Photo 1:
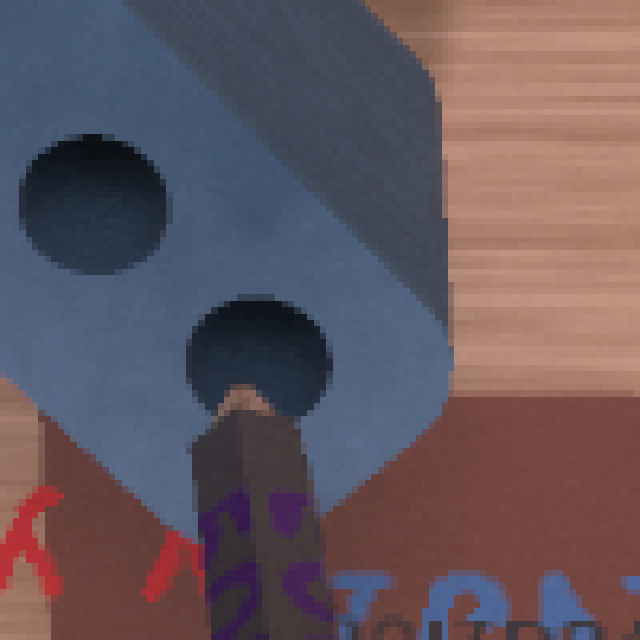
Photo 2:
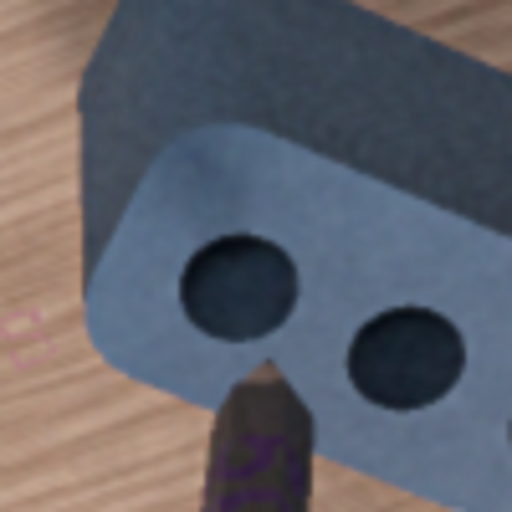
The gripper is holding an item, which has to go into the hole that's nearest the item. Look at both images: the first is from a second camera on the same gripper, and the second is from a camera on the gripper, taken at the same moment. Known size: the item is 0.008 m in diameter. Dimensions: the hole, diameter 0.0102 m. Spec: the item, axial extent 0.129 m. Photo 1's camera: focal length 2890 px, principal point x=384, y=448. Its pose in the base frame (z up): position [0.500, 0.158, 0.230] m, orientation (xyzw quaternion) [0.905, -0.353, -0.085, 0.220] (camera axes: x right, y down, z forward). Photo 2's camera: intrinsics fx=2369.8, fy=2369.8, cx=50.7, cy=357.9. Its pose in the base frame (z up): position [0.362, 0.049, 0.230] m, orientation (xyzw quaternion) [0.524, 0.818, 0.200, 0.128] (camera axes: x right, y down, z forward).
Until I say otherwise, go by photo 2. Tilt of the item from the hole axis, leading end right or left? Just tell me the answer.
Right
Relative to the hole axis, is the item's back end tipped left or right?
Left
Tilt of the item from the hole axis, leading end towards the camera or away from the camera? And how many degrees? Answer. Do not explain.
Away, 1.6°
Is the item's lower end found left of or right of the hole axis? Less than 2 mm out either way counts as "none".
none
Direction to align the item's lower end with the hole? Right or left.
Left
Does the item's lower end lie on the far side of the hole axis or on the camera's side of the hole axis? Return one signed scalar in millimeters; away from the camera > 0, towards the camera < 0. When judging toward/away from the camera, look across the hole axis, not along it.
+2.6
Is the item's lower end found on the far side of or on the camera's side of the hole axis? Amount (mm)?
Far side, 2.6 mm
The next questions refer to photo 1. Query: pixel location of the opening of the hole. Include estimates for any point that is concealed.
x=258, y=364
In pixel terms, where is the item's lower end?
x=239, y=384
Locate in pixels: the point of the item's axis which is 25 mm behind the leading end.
x=269, y=591
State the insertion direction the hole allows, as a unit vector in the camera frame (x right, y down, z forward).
[0.00, -0.46, 0.89]
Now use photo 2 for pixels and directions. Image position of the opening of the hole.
x=239, y=288
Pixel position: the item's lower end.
x=269, y=363
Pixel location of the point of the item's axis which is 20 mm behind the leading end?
x=257, y=486
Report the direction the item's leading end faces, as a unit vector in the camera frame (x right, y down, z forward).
[0.12, -0.45, 0.88]
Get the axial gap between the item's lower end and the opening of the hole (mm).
9.1 mm
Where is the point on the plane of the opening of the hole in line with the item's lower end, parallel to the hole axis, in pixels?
x=260, y=313
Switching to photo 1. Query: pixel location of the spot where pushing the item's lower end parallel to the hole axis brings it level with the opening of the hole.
x=245, y=326
